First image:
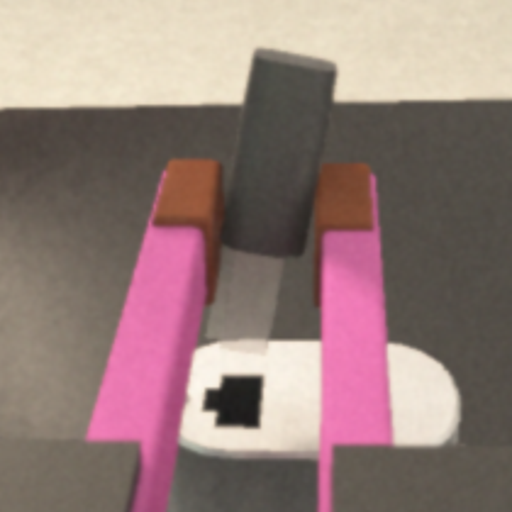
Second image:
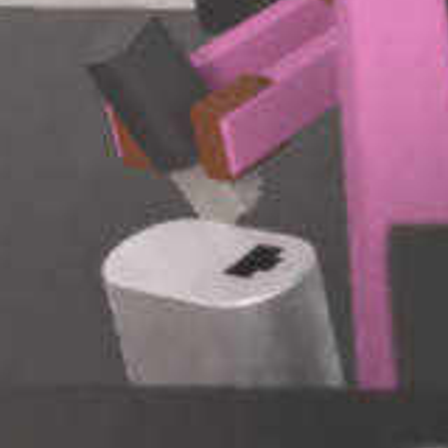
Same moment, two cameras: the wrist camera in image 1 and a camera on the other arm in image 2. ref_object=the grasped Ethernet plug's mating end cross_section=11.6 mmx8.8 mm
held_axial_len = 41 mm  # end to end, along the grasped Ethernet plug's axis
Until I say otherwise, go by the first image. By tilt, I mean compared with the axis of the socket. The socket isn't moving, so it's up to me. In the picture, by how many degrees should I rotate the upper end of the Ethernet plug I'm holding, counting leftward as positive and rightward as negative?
11.1°
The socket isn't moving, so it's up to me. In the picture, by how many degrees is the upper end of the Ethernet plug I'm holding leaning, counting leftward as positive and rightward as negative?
-11.1°
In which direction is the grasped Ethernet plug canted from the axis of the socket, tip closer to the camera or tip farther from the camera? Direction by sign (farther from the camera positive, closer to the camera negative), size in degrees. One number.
-16.6
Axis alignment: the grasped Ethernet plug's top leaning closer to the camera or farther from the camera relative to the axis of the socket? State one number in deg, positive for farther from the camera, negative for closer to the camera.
+16.6
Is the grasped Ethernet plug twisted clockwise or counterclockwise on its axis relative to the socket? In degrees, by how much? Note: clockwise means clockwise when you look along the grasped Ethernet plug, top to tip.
0.0 degrees
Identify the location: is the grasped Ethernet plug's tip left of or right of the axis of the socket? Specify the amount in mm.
Right, 1.0 mm
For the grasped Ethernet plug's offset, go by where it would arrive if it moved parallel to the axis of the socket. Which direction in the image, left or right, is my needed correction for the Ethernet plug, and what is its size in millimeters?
Left, 1.0 mm
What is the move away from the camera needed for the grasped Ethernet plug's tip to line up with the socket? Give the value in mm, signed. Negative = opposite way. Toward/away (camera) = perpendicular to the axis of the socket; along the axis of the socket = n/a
-0.4
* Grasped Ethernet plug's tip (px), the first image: (244, 337)
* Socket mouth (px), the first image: (240, 400)
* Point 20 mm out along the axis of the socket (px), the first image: (236, 294)
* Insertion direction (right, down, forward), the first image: [-0.03, 0.85, 0.52]
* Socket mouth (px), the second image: (253, 261)
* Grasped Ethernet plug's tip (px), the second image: (235, 204)
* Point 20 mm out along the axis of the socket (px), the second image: (231, 164)
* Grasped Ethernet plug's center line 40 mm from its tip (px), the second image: (121, 41)
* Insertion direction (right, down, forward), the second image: [0.21, 0.96, 0.21]
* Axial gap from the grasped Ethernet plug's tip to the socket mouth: 11.8 mm
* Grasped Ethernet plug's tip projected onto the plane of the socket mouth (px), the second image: (248, 261)
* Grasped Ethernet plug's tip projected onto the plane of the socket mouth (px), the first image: (246, 398)
